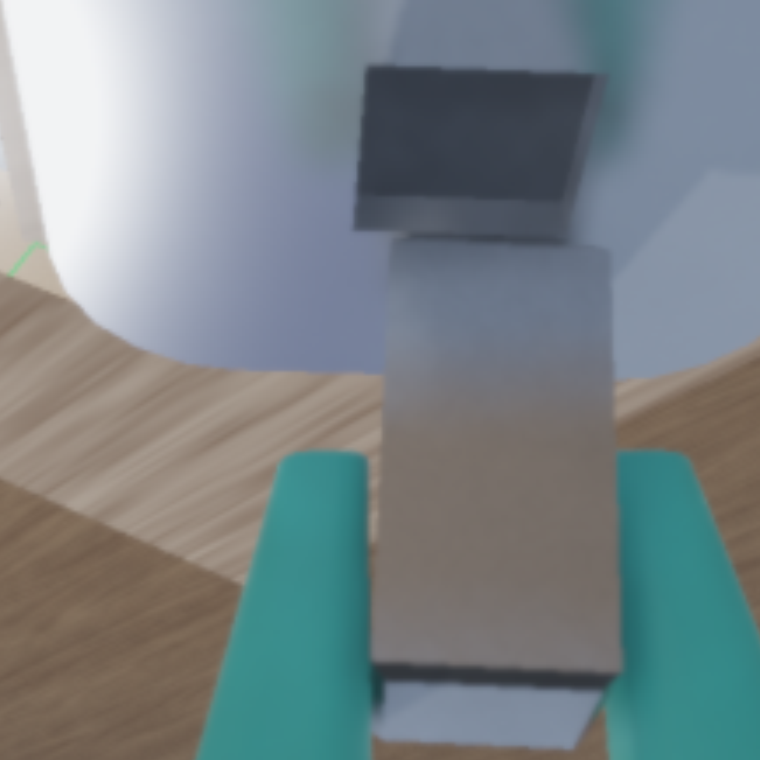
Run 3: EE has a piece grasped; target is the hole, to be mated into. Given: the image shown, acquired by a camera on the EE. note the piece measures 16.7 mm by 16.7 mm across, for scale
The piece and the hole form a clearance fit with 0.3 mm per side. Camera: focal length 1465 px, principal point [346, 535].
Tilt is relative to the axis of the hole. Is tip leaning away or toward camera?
toward
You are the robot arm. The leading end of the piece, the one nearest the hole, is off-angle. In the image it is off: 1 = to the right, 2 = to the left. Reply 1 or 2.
1
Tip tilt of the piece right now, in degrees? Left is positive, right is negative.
-4°
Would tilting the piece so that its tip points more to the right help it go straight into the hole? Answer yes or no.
no
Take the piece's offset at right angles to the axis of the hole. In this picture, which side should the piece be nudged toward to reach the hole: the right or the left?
It should be nudged toward the left.
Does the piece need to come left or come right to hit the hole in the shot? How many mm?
Left, 0.8 mm
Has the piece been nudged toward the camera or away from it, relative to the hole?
Away from it
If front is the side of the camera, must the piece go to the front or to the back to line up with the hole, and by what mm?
To the front, 11.9 mm.
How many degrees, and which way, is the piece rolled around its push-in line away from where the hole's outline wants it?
3° counterclockwise.
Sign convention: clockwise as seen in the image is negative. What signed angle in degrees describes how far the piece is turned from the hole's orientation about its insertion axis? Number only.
3
